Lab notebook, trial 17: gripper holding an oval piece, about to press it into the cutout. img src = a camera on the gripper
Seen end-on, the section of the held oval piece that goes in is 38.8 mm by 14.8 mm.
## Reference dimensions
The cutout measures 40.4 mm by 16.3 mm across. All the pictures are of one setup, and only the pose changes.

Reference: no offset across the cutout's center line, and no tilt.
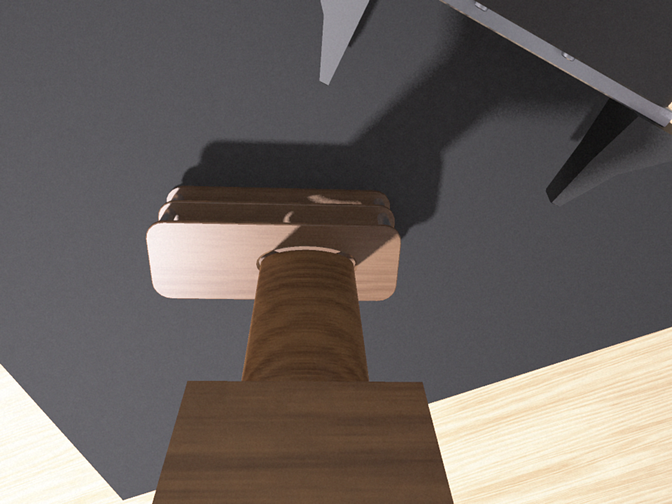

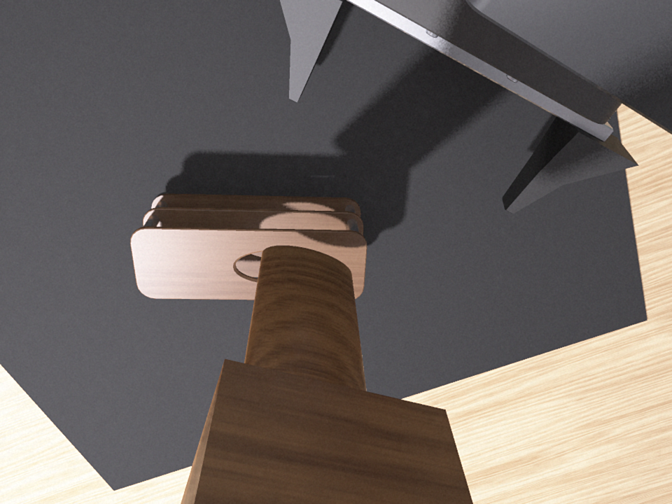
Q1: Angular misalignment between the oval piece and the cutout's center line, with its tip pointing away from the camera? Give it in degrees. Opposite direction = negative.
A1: 0

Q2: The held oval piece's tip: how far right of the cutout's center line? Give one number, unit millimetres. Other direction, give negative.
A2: +12

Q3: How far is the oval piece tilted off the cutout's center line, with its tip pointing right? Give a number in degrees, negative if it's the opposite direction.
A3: 0

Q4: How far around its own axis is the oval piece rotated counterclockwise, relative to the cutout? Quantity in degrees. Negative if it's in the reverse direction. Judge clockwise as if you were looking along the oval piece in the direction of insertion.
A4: -16

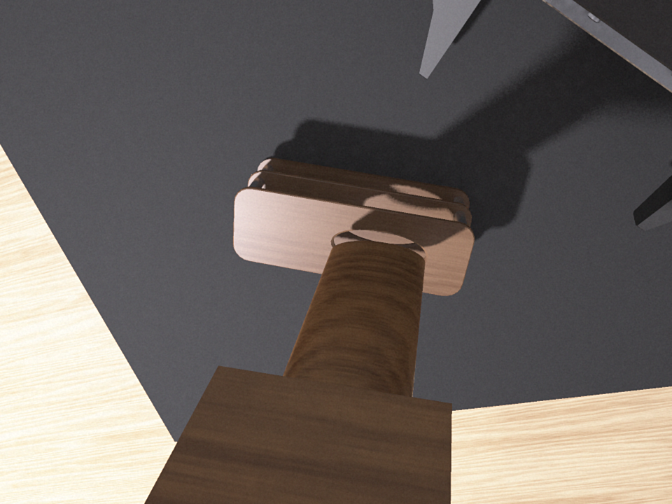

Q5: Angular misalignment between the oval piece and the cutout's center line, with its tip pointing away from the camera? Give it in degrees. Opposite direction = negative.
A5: -2

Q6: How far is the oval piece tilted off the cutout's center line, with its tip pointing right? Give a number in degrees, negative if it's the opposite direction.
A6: +2

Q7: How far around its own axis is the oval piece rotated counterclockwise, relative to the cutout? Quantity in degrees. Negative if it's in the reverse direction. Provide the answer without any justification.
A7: +4

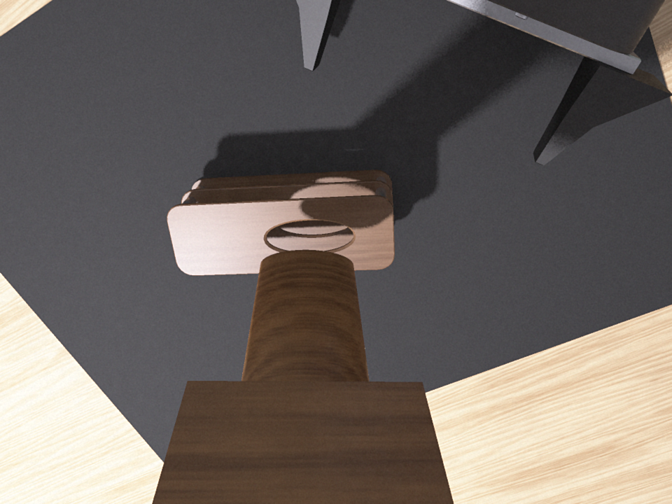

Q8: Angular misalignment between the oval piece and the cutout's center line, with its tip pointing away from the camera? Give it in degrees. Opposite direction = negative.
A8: -1

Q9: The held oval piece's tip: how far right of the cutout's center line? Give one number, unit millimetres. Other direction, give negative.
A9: +2

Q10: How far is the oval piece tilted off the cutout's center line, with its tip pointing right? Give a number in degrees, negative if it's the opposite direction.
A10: -7

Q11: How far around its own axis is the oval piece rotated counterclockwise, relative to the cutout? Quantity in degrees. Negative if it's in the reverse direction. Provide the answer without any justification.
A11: -7

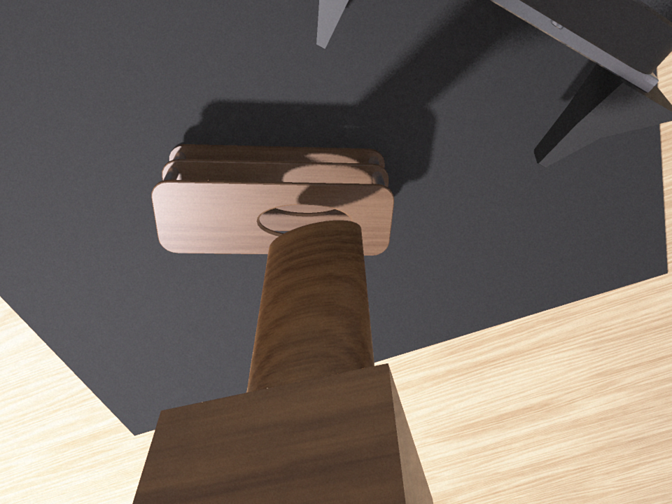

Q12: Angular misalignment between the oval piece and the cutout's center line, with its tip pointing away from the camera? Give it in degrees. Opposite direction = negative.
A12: 0

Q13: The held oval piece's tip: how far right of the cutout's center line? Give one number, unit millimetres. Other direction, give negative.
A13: +4

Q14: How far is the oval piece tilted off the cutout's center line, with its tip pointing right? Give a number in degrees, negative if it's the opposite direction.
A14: +2

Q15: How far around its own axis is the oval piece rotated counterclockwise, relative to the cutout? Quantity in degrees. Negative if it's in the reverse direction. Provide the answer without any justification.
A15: +18
